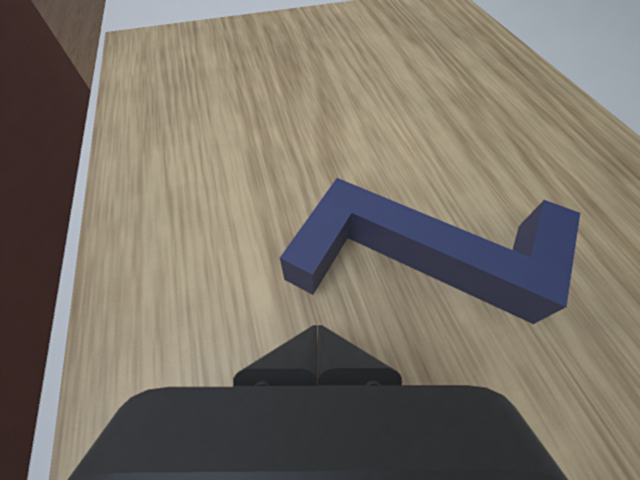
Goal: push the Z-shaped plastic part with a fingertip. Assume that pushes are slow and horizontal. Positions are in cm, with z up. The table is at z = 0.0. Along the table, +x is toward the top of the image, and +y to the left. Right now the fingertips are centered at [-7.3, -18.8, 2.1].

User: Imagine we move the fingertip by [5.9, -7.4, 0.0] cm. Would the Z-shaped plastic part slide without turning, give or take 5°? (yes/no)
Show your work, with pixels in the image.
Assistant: The push goes from [317, 334] to [446, 231].
In the image, it goes mostly right.
The center of mass is at [429, 246]. Projected to the push's height, it's at [433, 240].
The push's line passes through the center of mass.
Pushing right, through the center of mass, slides it with almost no turn.
Answer: yes

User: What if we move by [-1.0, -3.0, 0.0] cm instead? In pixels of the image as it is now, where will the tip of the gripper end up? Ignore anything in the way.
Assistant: [382, 356]

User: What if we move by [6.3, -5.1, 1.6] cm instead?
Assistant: [412, 210]

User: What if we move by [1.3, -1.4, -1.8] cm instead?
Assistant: [342, 319]

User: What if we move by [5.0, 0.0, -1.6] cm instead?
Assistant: [318, 258]

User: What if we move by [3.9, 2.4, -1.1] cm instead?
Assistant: [276, 270]

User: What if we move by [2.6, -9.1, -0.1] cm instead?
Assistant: [490, 285]

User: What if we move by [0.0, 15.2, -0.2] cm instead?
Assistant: [2, 335]
